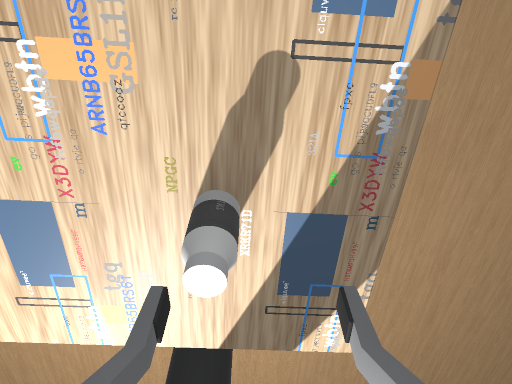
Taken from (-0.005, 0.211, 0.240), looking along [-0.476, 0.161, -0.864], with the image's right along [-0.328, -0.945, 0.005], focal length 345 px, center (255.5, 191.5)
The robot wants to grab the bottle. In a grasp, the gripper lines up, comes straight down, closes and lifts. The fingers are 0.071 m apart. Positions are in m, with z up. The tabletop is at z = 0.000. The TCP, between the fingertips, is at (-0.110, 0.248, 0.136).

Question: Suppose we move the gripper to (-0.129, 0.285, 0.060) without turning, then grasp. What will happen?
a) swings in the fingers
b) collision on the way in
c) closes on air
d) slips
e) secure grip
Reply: d
